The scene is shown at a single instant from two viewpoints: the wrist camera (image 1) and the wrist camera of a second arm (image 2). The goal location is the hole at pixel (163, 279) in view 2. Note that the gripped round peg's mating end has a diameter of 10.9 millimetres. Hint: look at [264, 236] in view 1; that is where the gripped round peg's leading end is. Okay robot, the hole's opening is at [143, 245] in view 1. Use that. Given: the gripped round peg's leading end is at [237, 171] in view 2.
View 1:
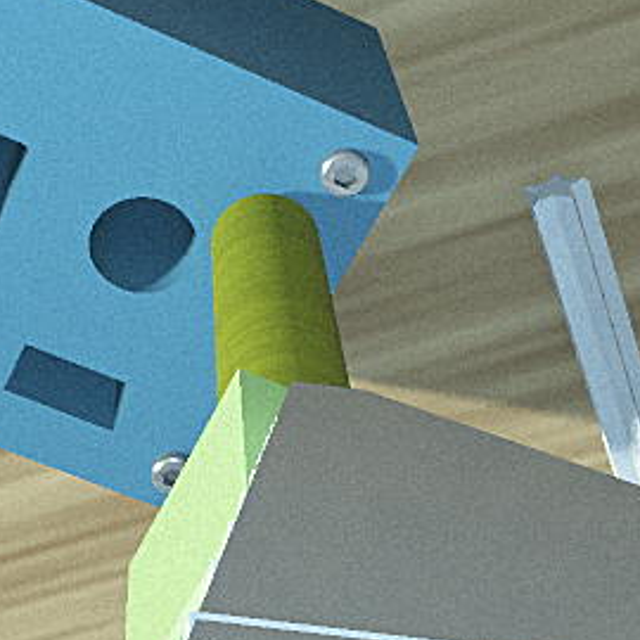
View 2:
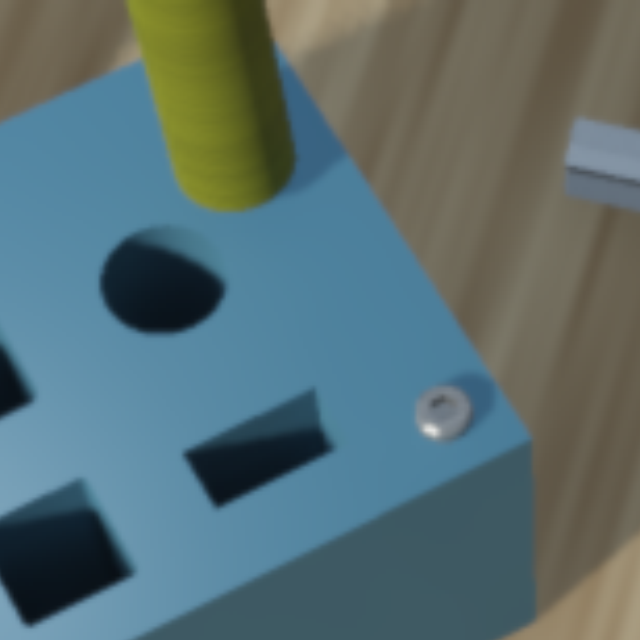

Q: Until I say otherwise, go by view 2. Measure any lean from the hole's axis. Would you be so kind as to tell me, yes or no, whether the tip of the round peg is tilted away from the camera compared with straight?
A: No

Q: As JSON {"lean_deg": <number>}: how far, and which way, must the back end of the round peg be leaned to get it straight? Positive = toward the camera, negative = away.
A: {"lean_deg": 2}

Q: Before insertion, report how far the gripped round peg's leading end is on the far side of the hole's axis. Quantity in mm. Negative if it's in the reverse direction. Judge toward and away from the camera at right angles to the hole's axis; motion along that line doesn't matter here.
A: 9.1

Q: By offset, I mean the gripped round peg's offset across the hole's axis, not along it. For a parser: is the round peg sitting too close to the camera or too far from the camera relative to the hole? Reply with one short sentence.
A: It is too far from the camera.

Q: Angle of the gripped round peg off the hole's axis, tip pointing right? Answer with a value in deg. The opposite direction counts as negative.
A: 1
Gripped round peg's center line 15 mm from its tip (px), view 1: [273, 309]
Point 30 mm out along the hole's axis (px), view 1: [131, 424]
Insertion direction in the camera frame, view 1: [0.01, -0.40, 0.92]
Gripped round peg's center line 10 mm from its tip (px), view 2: [218, 93]
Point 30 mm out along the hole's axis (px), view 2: [101, 43]
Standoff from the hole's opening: 0.5 mm
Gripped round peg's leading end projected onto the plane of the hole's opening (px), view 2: [237, 174]
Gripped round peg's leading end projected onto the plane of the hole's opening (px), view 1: [264, 234]
